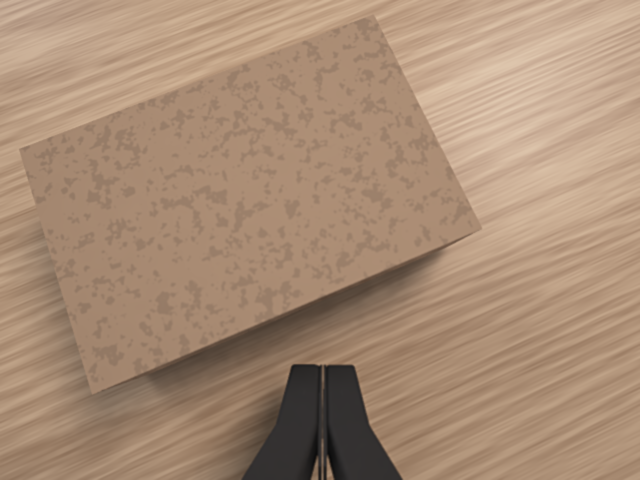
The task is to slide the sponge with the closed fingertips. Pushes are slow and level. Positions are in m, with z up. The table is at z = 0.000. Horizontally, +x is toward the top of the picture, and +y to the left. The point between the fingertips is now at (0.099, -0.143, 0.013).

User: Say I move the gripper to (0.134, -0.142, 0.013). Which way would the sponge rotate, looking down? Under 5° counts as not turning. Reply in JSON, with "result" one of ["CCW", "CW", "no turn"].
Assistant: {"result": "CCW"}
